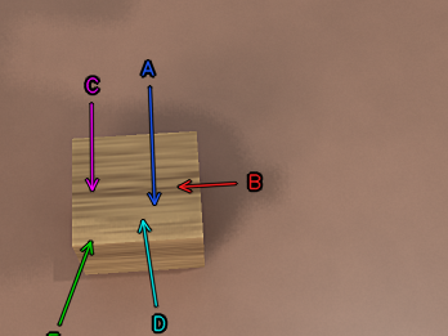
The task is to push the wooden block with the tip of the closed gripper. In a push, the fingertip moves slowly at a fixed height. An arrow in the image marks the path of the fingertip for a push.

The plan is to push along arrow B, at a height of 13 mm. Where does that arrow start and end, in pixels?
From (235, 183) to (179, 187)

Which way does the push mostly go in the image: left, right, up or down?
left

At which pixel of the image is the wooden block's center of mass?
(139, 204)

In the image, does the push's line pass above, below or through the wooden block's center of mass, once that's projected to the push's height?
Above it

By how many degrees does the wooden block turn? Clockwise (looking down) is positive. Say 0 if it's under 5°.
-10
